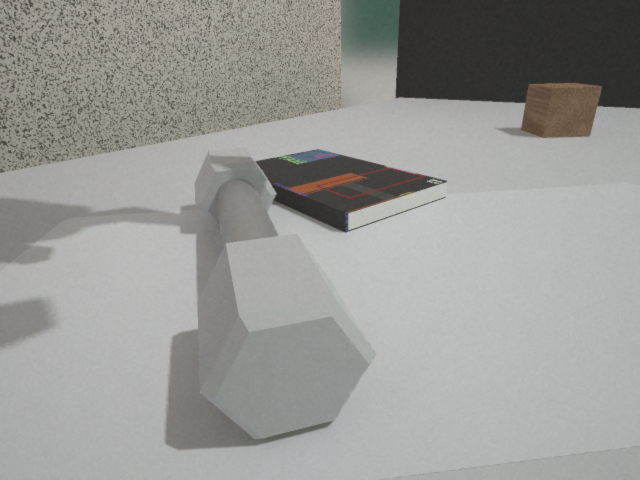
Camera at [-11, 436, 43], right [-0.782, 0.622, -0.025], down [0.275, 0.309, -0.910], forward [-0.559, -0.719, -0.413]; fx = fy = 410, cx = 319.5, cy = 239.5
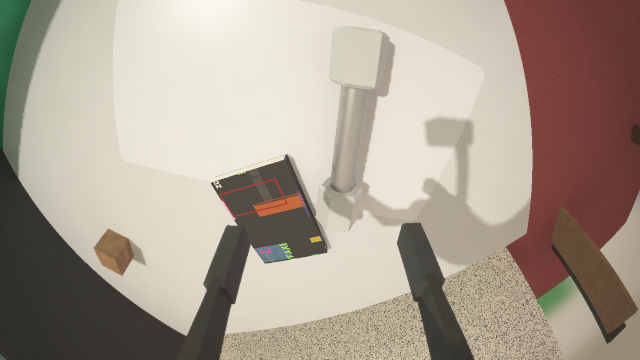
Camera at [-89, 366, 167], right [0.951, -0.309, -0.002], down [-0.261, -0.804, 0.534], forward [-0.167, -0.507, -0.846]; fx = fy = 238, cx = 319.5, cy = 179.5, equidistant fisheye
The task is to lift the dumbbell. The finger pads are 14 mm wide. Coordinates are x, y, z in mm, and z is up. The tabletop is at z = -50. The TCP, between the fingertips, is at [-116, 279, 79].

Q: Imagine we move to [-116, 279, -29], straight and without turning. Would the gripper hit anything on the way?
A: No.

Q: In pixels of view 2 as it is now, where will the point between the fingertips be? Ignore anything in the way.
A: [322, 149]
